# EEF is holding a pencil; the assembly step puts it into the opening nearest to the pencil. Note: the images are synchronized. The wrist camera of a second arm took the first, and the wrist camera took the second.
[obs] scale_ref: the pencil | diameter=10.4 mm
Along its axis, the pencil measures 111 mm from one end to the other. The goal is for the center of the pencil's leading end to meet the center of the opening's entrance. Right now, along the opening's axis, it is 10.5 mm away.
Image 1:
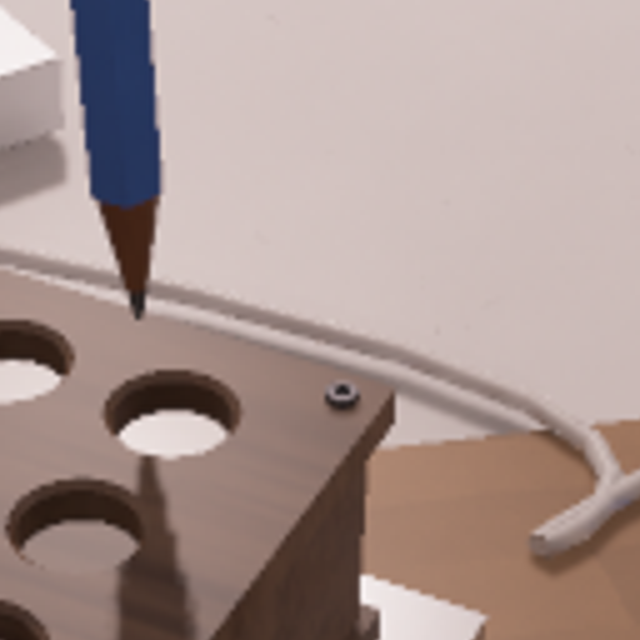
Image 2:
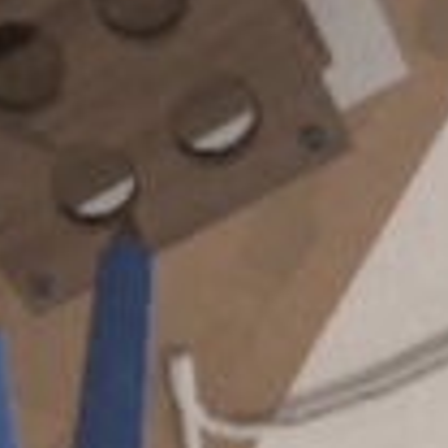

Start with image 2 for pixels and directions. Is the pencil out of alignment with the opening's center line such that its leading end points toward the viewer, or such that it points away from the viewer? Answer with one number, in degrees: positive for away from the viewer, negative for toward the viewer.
4
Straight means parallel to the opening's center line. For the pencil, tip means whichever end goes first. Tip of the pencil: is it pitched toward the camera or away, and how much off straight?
Away, 4°
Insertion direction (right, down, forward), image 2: [0.04, -0.65, 0.76]
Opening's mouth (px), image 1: (172, 412)
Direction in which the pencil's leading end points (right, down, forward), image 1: [0.07, 0.65, 0.76]
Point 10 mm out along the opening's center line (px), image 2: (87, 213)
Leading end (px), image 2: (130, 213)
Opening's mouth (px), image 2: (90, 188)
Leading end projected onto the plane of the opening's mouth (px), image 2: (131, 187)
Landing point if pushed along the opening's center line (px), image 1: (140, 382)
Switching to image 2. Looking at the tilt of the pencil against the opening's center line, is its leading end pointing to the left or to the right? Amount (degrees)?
Right, 1°
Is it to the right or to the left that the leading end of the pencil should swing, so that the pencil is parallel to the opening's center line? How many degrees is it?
Left, 1°
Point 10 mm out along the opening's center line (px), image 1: (171, 351)
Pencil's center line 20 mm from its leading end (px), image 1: (127, 192)
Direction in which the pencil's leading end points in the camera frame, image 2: [0.06, -0.59, 0.80]
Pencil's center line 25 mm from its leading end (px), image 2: (125, 273)
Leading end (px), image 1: (139, 318)
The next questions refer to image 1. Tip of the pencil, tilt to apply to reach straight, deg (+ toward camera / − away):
3°
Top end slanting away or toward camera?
toward
